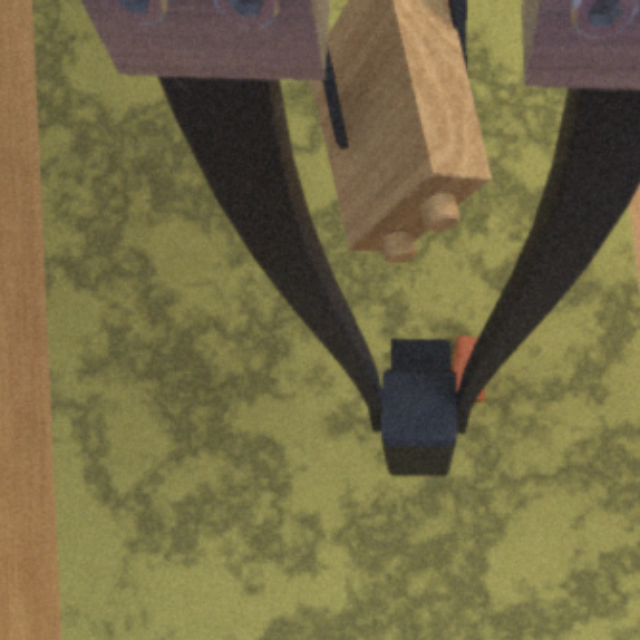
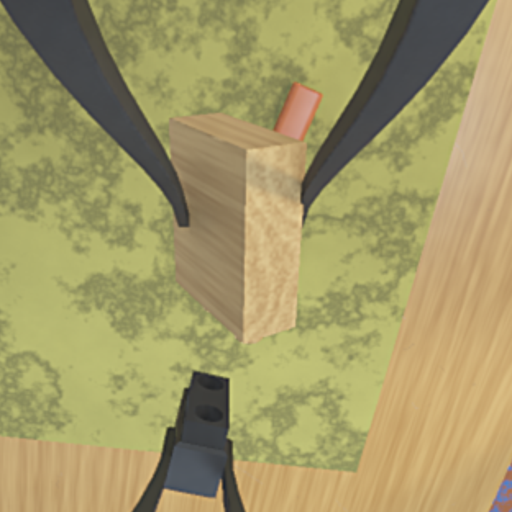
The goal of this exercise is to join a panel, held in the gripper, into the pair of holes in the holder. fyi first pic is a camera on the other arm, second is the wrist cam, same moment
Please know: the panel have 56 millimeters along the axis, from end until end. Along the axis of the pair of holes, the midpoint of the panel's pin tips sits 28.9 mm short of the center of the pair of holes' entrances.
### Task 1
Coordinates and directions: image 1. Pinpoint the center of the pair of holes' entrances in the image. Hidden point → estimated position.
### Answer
[420, 365]

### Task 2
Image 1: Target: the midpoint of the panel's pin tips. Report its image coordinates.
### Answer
[421, 242]

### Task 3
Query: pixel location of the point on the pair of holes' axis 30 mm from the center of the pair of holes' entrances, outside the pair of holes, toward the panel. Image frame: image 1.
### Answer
[422, 251]

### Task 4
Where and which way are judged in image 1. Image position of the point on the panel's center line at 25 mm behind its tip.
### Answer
[398, 142]

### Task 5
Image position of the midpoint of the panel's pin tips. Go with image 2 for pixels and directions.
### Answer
[231, 321]

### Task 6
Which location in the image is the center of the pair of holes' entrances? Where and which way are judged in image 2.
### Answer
[209, 397]

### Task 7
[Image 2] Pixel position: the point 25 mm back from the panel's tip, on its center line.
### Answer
[231, 243]

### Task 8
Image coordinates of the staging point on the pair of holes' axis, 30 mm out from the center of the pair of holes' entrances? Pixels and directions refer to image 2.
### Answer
[233, 310]

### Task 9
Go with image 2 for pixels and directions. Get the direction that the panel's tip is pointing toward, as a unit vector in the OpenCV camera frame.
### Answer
[-0.02, 0.90, 0.44]

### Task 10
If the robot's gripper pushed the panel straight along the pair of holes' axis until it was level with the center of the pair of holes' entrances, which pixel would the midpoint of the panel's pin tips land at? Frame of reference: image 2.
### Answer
[208, 407]

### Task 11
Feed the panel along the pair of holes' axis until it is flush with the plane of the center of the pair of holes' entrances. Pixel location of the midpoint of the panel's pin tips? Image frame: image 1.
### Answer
[419, 355]

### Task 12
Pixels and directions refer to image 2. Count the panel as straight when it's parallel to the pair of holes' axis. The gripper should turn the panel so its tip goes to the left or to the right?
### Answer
So the tip goes to the left.

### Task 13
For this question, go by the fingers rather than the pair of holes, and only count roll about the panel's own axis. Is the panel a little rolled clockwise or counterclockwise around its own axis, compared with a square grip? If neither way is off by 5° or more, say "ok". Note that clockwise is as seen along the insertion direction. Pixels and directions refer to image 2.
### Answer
Counterclockwise

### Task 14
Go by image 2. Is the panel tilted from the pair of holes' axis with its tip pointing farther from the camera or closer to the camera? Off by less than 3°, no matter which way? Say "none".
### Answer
Farther

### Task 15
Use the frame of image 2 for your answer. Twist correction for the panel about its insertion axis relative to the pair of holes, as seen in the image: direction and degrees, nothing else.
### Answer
clockwise 32°

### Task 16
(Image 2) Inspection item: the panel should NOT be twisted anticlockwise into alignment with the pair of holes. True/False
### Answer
True

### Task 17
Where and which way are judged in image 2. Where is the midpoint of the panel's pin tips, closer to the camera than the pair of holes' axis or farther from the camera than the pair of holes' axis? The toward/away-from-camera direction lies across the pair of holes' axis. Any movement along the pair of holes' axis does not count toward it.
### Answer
Closer
